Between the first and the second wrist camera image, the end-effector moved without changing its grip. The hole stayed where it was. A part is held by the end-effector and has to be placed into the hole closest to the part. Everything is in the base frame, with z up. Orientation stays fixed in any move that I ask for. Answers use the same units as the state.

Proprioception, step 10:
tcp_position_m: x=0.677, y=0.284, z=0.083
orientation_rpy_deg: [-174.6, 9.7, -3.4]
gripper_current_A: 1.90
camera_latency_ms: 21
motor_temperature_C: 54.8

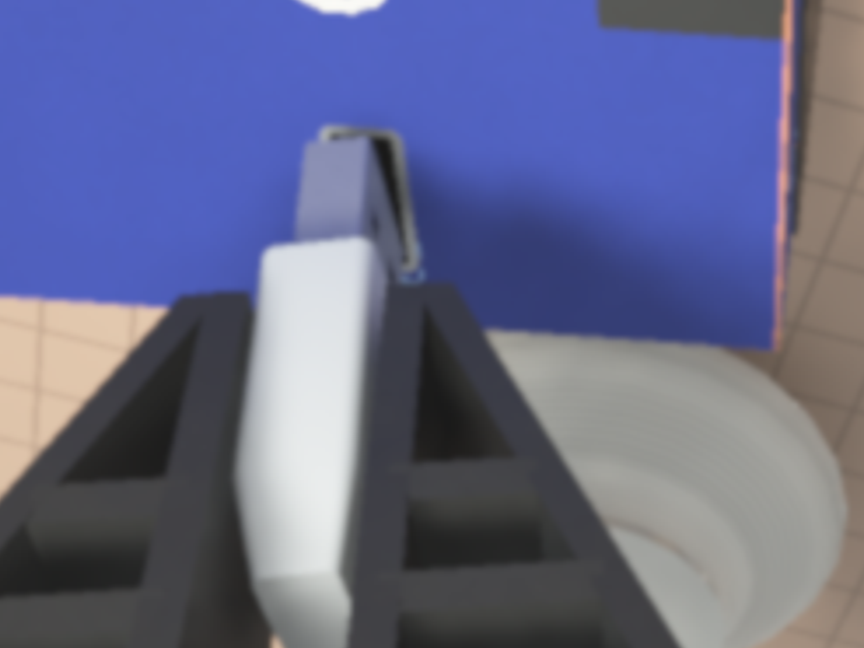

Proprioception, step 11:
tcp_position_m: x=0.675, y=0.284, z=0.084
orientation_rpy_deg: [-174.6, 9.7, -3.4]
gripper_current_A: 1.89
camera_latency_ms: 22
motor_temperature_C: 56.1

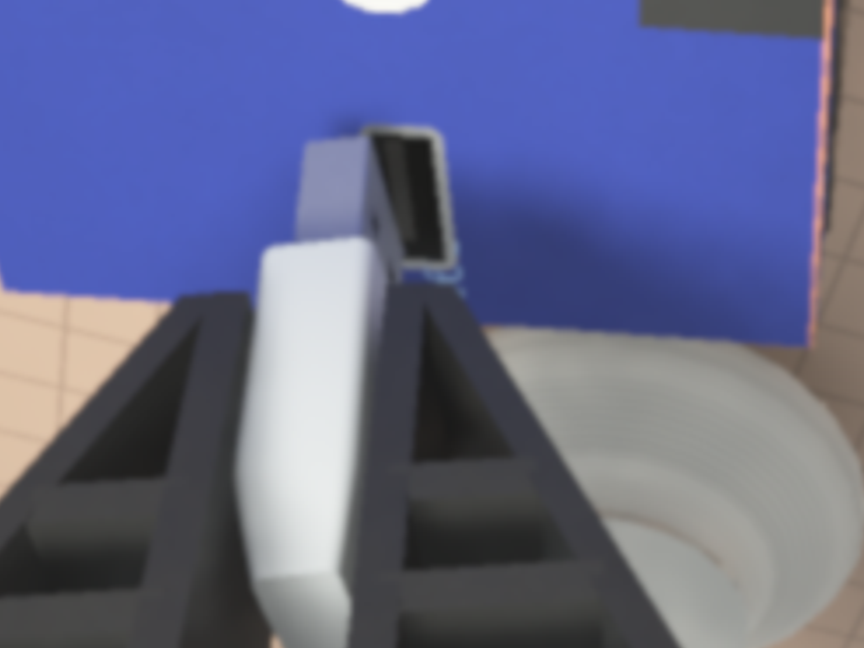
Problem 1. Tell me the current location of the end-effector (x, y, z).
x=0.675, y=0.284, z=0.084
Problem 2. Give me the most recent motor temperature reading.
56.1 C
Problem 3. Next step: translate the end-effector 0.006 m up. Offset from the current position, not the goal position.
x=0.000, y=0.000, z=0.006
